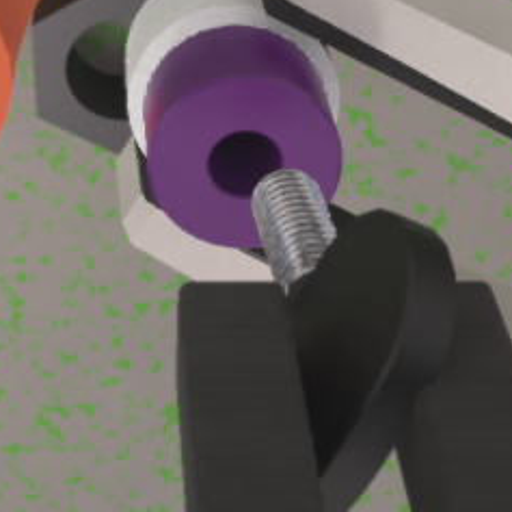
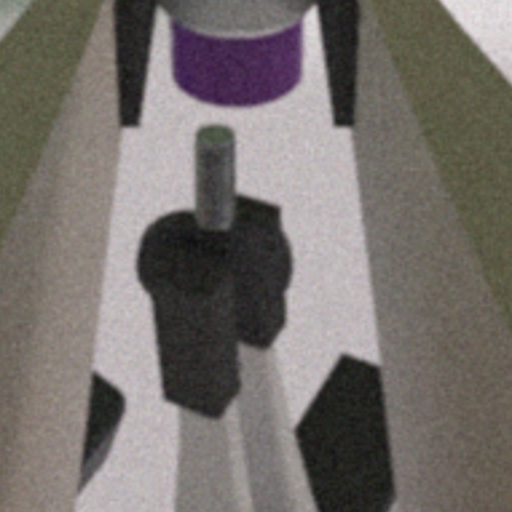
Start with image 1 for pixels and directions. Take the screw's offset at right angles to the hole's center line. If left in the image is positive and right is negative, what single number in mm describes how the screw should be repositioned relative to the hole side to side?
+2.8 mm

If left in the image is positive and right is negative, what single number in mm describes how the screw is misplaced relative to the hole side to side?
-2.8 mm

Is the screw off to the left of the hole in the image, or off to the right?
It's off to the right.

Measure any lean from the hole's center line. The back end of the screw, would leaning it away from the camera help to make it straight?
No

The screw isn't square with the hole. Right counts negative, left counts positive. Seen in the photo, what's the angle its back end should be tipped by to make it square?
4°

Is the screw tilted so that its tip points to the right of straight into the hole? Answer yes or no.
no

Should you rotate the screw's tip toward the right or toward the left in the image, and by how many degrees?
Toward the right, 4°

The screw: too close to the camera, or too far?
Too close

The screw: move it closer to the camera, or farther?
Farther
